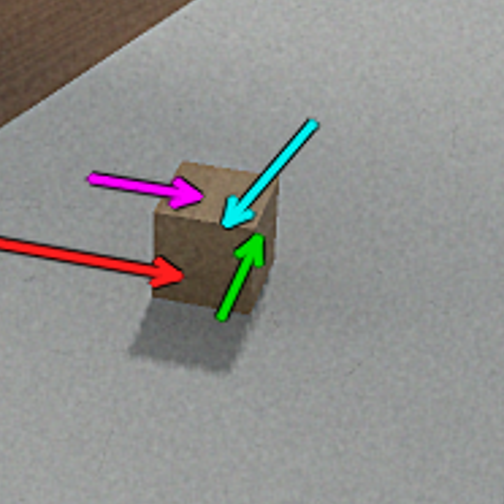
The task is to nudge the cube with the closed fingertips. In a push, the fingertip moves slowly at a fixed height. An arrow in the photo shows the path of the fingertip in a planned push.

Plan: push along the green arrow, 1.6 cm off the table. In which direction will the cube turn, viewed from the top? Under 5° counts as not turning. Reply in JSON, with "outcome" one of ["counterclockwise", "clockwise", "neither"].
{"outcome": "counterclockwise"}
